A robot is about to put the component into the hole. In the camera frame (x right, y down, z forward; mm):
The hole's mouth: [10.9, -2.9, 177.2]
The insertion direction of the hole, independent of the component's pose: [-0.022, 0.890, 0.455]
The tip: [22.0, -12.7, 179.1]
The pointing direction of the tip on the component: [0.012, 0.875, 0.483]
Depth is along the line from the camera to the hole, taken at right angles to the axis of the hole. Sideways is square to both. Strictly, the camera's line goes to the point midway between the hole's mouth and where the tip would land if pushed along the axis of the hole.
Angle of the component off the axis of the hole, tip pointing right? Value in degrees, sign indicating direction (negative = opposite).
2
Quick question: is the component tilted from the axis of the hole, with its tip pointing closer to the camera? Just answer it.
No
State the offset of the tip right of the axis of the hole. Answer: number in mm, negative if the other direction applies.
10.2
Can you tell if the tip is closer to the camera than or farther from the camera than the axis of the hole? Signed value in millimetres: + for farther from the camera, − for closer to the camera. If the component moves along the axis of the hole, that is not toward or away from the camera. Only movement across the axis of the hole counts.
7.3
